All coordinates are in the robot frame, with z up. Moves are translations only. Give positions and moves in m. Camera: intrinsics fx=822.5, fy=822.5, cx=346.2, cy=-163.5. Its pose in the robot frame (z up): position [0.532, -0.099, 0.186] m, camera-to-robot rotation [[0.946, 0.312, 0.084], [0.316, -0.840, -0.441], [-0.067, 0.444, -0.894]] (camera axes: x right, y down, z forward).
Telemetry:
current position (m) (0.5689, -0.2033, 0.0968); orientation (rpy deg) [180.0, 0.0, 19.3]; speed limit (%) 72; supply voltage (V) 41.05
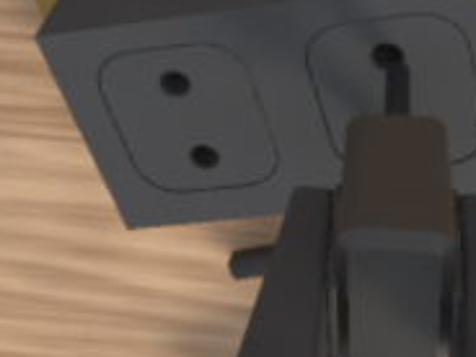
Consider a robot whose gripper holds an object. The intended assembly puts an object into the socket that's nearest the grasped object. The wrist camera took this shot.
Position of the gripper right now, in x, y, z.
(0.5689, -0.2033, 0.0968)
